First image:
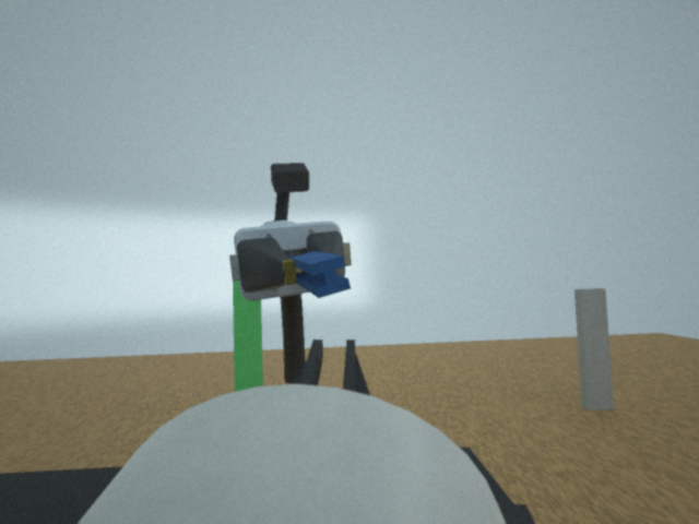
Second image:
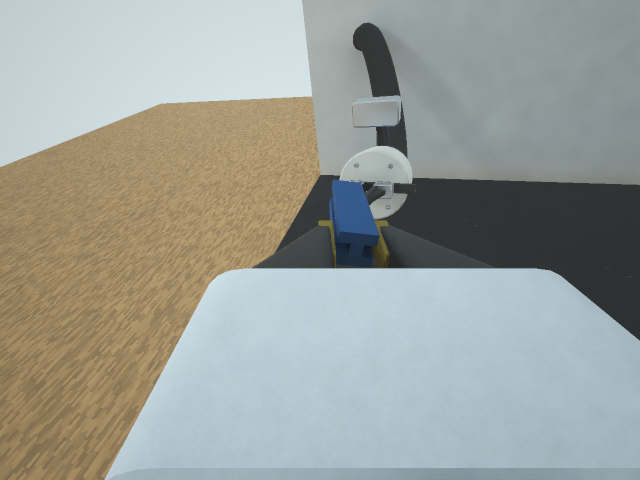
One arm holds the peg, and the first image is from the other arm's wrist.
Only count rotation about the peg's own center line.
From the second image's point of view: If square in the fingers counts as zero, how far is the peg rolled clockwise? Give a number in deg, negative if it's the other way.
8
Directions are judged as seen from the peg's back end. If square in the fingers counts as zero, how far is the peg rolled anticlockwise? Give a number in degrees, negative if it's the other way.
-8
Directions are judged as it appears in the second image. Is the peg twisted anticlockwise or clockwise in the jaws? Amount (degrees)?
8 deg clockwise
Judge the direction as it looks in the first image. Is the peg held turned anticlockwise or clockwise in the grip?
Anticlockwise
